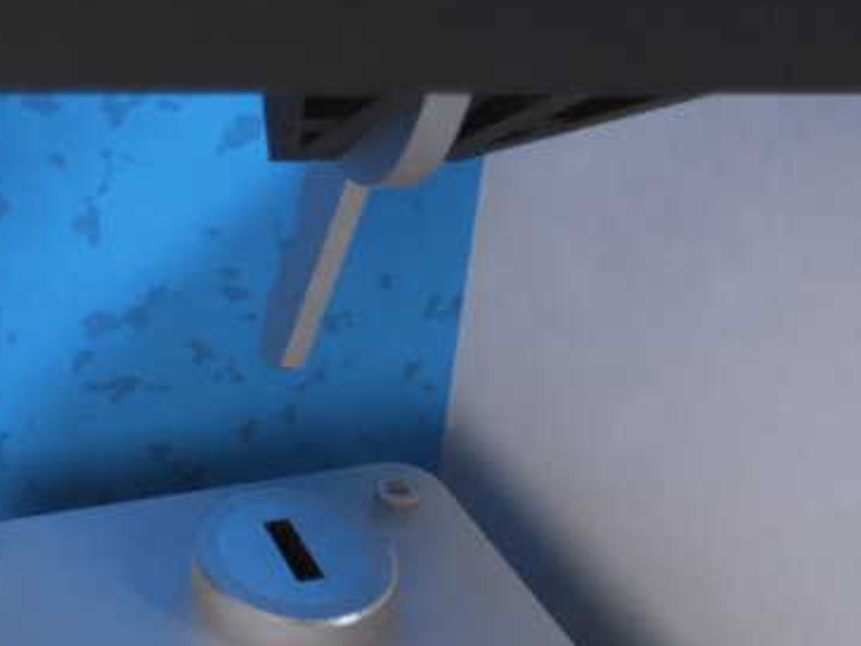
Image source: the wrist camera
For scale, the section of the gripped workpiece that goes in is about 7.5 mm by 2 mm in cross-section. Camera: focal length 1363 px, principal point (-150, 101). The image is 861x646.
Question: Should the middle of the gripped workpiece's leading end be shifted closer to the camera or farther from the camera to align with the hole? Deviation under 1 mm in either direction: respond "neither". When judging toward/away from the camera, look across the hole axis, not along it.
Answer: Closer
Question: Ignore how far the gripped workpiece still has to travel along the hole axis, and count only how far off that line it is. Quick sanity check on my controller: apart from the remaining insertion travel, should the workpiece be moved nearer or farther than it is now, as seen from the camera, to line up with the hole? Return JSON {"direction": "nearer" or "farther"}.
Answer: {"direction": "nearer"}
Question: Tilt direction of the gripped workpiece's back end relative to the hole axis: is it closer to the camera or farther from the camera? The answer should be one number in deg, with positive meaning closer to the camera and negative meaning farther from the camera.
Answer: +10
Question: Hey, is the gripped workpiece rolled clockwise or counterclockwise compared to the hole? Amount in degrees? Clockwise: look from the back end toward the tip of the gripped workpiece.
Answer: Clockwise, 7 degrees
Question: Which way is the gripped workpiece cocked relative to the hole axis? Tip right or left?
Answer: Left
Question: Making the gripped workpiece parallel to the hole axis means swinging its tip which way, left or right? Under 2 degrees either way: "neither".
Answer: Right
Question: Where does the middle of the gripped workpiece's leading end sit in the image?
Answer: (272, 359)
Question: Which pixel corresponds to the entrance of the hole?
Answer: (292, 549)
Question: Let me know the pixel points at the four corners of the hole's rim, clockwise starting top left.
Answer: (261, 522), (288, 518), (326, 578), (298, 583)
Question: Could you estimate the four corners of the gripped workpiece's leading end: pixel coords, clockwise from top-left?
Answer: (258, 349), (279, 350), (286, 368), (264, 368)
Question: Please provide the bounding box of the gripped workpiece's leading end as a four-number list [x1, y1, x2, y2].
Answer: [258, 349, 286, 368]
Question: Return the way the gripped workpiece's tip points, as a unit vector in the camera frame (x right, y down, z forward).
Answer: [-0.06, 0.80, 0.59]
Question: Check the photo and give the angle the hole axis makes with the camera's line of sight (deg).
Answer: 49 degrees
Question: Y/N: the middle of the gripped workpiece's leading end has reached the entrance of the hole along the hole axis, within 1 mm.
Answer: No
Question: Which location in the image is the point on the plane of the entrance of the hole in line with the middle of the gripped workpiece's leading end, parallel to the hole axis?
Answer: (263, 521)
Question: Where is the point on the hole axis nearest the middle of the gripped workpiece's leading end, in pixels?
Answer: (303, 384)
